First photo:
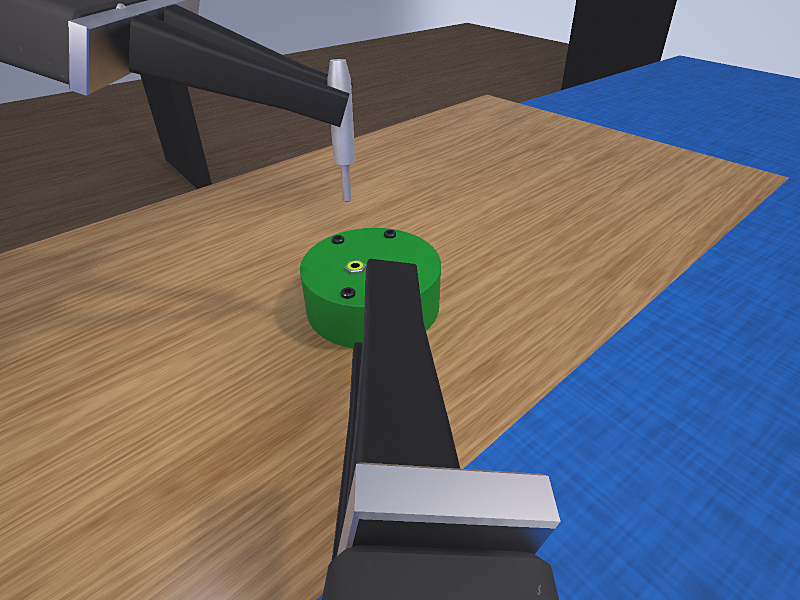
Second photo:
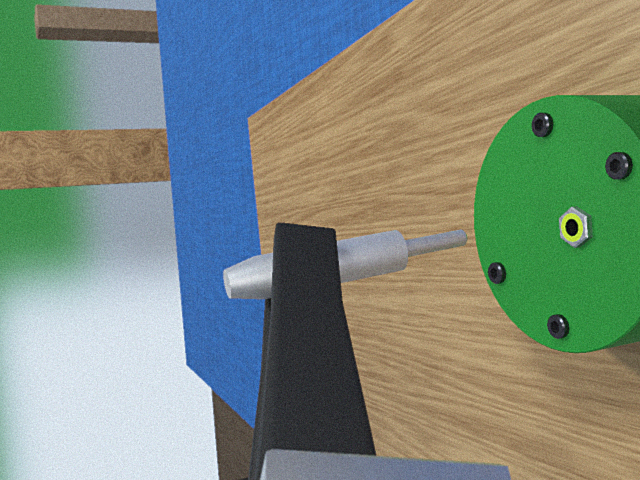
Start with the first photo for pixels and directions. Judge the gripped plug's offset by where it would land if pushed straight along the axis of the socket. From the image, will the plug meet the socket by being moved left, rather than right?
No
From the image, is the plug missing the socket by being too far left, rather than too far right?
Yes
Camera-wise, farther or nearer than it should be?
Nearer
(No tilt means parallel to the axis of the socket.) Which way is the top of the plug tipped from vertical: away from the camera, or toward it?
away
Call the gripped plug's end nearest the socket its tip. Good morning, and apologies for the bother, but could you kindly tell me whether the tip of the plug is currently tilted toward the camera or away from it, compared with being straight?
Toward
